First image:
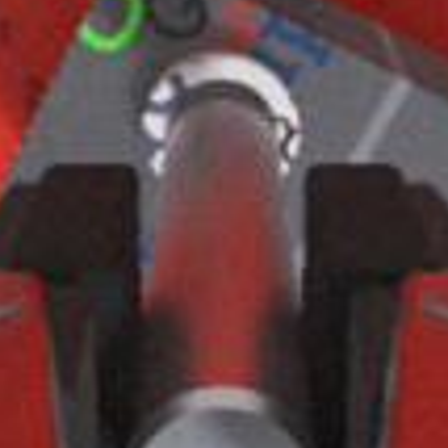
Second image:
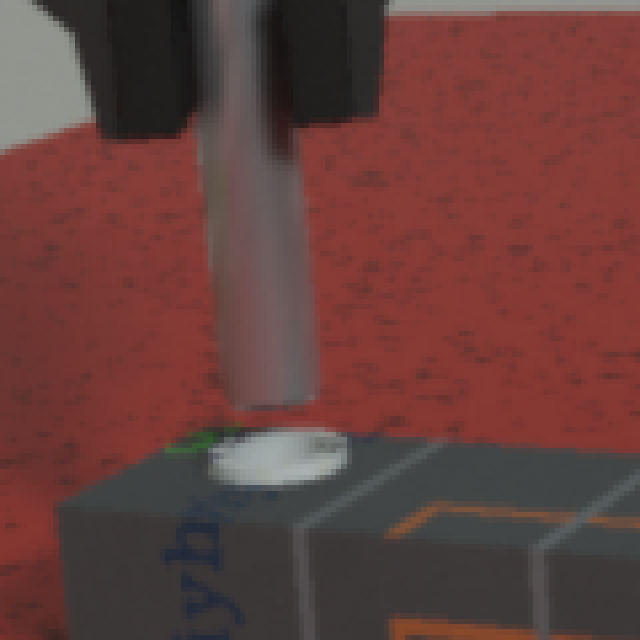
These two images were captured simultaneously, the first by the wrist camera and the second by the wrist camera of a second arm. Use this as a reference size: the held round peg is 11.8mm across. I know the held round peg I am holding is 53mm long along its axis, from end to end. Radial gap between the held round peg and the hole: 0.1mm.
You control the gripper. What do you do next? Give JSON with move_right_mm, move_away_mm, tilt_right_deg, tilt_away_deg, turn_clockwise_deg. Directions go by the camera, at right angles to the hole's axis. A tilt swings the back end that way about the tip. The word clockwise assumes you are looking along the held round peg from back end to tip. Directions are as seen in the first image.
{"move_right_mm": -0.1, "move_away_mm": 0.0, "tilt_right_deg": 0, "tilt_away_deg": 0, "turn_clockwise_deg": 0}
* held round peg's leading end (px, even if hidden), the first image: (221, 153)
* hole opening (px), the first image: (221, 132)
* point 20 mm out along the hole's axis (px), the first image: (220, 211)
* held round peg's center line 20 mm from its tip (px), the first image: (221, 240)
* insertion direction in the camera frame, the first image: [0.00, -0.25, 0.97]
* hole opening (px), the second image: (276, 448)
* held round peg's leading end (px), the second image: (272, 398)
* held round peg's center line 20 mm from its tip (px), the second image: (256, 230)
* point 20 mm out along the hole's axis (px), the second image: (260, 282)
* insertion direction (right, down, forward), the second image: [0.10, 0.96, 0.27]
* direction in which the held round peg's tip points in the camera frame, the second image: [0.10, 0.96, 0.27]
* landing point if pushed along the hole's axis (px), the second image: (277, 448)
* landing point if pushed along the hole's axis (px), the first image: (221, 132)
